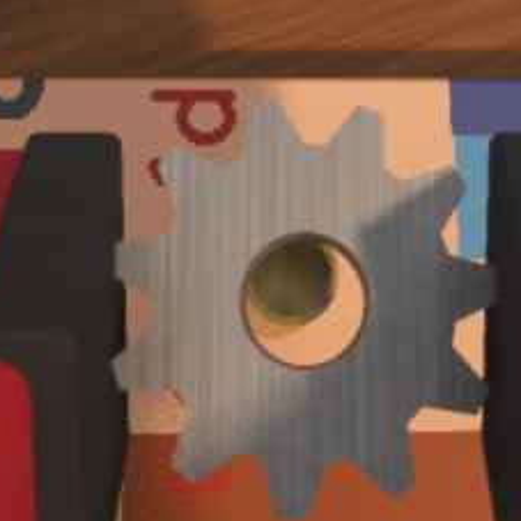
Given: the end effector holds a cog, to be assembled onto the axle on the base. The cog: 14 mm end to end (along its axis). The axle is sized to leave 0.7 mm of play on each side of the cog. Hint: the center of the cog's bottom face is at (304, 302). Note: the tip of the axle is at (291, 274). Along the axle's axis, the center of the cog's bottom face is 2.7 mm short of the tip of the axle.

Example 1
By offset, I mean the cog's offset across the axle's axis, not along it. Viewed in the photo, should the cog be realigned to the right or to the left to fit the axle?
Left
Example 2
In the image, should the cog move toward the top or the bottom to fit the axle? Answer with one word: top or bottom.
top
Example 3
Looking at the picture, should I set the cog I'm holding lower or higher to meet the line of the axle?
higher
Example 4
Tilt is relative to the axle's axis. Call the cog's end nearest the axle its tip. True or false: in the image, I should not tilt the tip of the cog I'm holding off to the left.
False
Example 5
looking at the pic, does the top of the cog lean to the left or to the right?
left
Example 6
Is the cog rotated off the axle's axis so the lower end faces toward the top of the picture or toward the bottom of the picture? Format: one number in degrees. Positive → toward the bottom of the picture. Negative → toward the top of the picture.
-2
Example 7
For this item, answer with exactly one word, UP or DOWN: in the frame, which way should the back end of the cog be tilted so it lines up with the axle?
UP
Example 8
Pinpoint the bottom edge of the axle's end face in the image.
(291, 317)
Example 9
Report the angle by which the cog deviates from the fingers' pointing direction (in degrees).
33°
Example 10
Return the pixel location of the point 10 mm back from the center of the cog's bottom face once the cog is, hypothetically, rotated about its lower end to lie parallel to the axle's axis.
(311, 296)
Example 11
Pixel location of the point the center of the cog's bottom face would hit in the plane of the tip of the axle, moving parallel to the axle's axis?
(303, 304)
